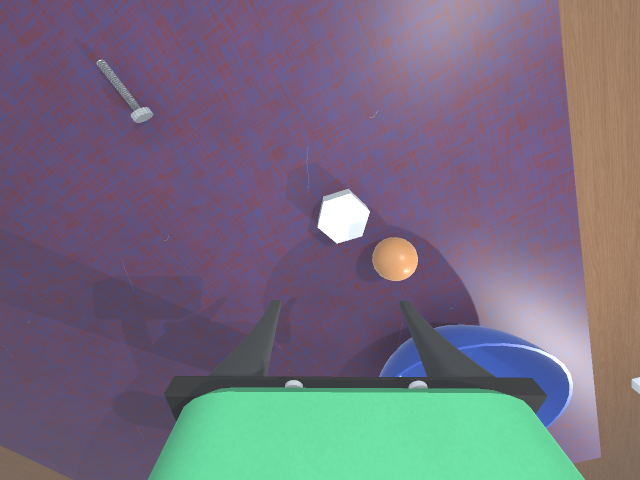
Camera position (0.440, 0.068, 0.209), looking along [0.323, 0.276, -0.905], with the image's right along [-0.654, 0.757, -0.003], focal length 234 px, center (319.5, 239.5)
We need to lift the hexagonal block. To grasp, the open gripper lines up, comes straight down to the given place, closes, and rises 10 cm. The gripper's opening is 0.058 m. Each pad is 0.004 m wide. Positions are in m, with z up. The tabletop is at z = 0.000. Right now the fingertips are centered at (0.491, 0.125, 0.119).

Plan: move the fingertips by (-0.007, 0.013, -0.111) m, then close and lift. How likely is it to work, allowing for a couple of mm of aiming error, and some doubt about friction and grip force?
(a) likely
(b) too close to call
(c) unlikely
b

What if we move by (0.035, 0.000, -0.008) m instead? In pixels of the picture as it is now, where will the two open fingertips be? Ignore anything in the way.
(246, 329) and (348, 330)

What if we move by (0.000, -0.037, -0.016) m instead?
(228, 244) and (342, 244)

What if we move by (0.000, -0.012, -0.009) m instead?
(264, 278) and (378, 278)

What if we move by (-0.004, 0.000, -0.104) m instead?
(302, 221) and (367, 221)

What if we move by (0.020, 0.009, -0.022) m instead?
(278, 305) and (373, 305)

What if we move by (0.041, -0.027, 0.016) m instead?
(173, 350) and (302, 351)

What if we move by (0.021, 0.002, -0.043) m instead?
(274, 281) and (358, 281)

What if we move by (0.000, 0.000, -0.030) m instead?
(288, 269) and (384, 269)
